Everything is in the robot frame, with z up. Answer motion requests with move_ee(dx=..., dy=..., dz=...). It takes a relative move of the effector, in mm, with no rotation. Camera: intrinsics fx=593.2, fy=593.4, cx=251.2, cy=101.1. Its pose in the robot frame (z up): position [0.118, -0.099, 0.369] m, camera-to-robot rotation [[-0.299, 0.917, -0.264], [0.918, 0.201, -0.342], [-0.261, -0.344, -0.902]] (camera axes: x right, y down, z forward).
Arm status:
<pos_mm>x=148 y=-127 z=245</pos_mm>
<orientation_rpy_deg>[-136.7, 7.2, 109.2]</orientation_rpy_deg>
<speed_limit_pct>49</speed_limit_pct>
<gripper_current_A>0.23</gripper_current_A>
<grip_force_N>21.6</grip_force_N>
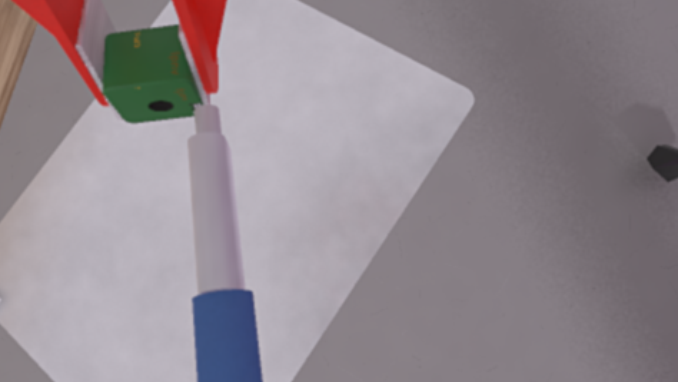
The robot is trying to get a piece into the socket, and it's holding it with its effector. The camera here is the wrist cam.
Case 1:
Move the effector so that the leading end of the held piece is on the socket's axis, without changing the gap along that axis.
move_ee(dx=6, dy=-12, dz=-3)
